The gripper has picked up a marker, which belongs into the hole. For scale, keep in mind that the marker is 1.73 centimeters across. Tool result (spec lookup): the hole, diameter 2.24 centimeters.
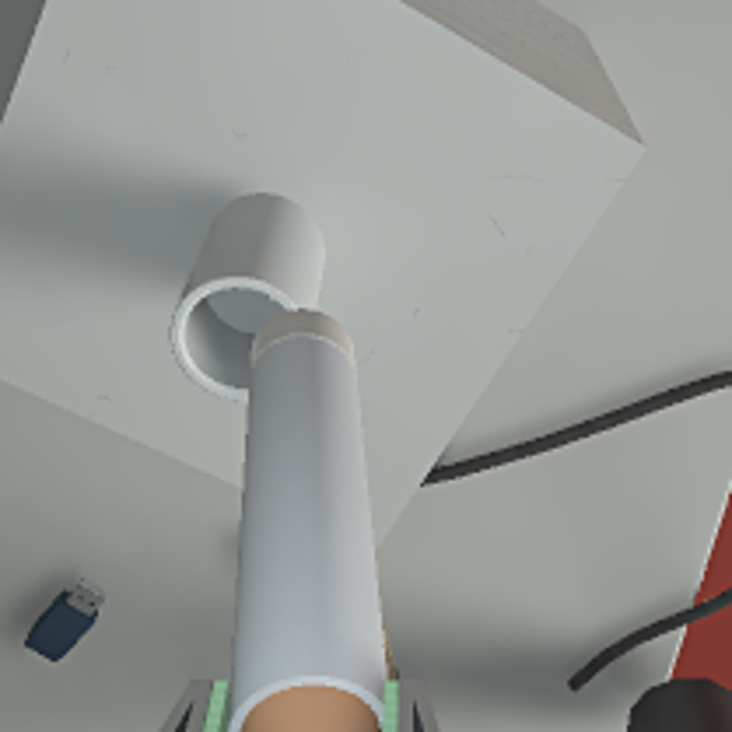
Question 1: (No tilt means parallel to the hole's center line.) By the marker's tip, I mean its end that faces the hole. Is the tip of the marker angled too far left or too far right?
Too far left
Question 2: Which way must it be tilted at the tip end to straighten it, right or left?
right
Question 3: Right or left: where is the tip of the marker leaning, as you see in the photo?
left
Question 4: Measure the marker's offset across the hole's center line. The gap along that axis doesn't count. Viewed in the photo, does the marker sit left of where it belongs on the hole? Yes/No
No
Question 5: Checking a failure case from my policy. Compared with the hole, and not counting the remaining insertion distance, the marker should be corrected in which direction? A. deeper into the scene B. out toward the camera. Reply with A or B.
A
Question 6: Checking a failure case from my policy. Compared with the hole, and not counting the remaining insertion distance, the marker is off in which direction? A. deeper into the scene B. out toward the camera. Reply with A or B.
B
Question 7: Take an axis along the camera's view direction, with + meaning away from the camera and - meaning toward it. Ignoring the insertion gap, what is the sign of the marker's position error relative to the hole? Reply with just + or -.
-
